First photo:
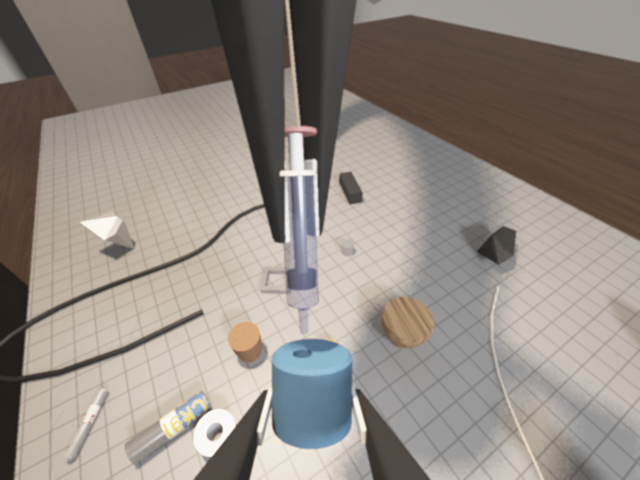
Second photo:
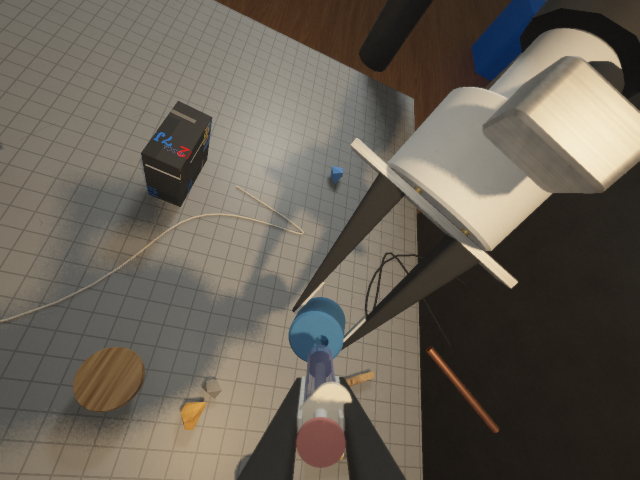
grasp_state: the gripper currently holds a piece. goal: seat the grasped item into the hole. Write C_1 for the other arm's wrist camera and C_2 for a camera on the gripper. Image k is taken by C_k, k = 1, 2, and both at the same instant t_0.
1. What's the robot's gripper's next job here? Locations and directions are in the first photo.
Tilt the piece's tail end 3 deg right and 8 deg away from the camera, pivoting on its tip. Then push it straight in.
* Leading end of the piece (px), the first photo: (304, 331)
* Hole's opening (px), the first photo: (302, 353)
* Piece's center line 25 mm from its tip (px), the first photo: (301, 274)
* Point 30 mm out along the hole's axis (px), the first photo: (302, 283)
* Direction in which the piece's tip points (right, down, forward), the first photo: [0.03, 0.98, 0.19]
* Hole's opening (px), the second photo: (321, 341)
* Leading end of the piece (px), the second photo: (320, 346)
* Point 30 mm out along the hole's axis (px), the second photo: (315, 367)
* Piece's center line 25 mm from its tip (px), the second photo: (320, 366)
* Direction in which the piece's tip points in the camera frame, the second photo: [0.00, -0.04, 1.00]
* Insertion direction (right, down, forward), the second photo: [0.12, -0.11, 0.99]
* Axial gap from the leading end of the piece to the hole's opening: 10 mm
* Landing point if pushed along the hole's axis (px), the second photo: (322, 339)
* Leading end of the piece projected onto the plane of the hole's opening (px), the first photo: (304, 354)
